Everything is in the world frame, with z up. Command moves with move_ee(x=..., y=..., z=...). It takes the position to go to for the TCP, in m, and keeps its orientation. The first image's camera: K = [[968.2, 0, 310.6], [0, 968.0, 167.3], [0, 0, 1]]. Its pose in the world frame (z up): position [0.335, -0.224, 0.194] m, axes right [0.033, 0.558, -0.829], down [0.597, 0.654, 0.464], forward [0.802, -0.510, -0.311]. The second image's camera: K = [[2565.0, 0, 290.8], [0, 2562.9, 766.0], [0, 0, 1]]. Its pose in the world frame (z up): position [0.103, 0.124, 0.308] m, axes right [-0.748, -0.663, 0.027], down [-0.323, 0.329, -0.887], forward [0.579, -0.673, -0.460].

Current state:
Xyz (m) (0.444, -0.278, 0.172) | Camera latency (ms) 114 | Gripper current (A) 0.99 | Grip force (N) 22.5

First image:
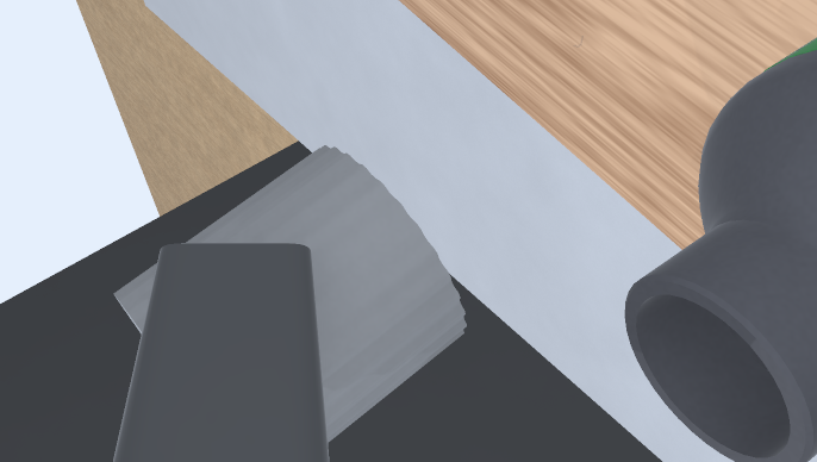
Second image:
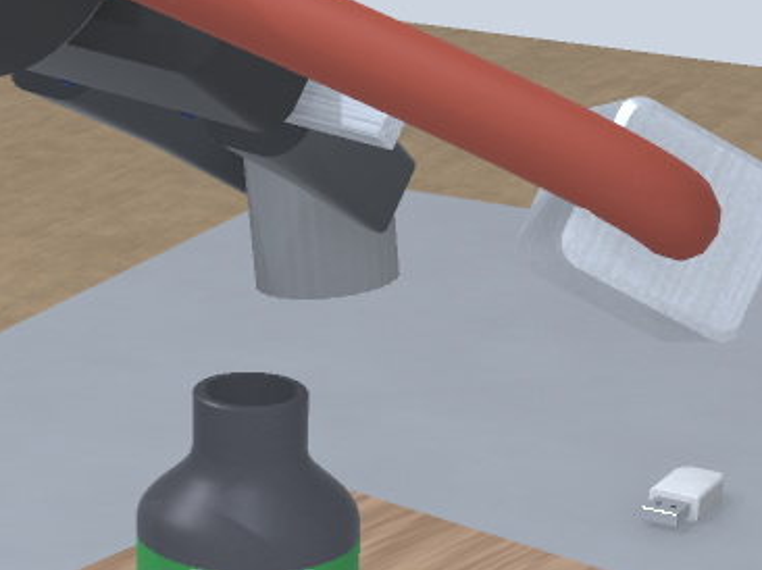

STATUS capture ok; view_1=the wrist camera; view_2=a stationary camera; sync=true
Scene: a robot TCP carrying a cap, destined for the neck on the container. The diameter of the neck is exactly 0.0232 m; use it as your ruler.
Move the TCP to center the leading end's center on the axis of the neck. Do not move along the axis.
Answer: move_ee(x=0.431, y=-0.240, z=0.172)
